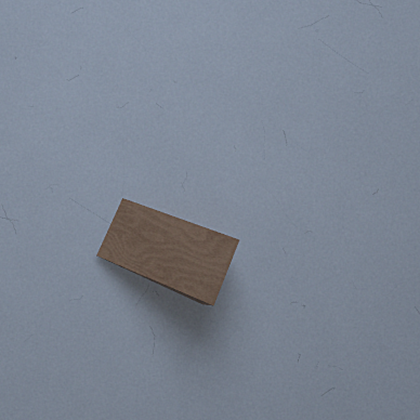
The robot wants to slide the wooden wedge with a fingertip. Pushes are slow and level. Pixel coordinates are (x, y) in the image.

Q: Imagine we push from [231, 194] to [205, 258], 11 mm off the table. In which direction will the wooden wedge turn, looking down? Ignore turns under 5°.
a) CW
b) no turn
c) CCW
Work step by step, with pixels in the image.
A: In the image, it goes mostly down.
The center of mass is at [179, 255].
The push's line passes right of the center of mass.
Pushing down, right of the center of mass, turns it clockwise.
Answer: a
